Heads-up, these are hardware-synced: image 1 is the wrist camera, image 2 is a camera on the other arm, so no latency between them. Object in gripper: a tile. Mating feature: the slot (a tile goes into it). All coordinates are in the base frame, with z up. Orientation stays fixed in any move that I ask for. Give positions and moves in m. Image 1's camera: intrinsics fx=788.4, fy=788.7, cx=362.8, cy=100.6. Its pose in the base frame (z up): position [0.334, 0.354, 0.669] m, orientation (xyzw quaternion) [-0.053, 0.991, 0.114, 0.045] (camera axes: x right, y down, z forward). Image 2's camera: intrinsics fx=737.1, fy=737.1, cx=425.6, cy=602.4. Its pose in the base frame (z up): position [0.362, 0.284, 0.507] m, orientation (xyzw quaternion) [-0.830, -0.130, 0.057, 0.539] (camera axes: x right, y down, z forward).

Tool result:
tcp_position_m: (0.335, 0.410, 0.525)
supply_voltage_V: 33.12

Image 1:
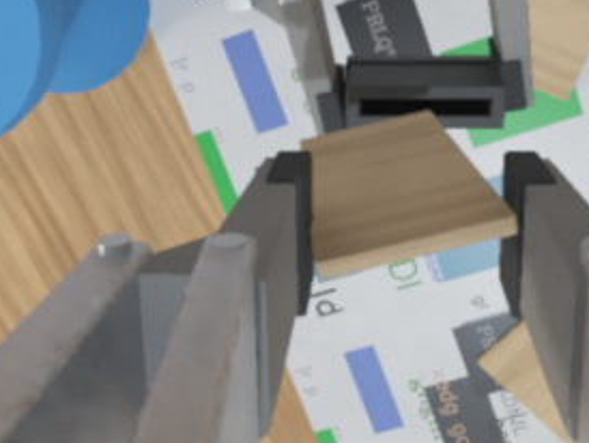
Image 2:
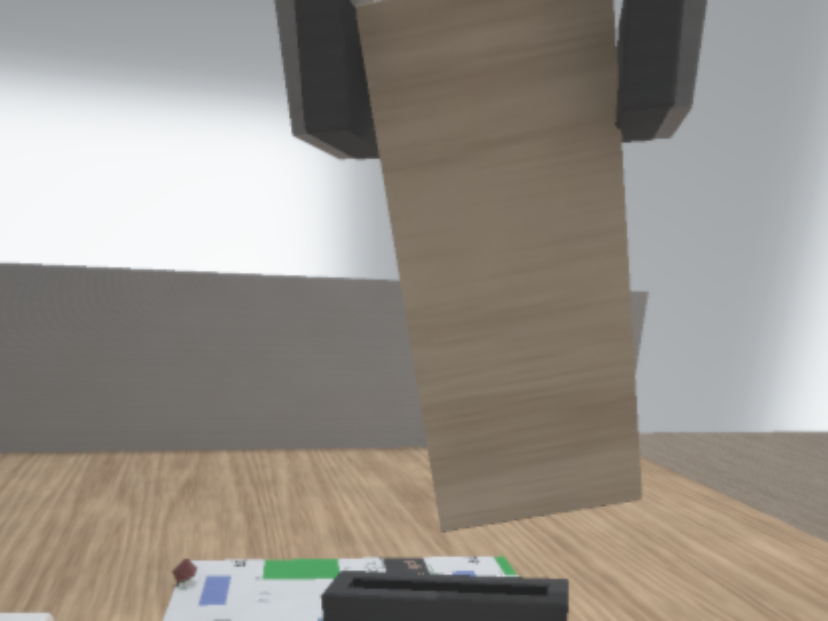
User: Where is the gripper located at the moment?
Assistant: (0.335, 0.410, 0.525)

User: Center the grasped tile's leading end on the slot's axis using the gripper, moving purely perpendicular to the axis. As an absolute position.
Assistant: (0.319, 0.405, 0.524)
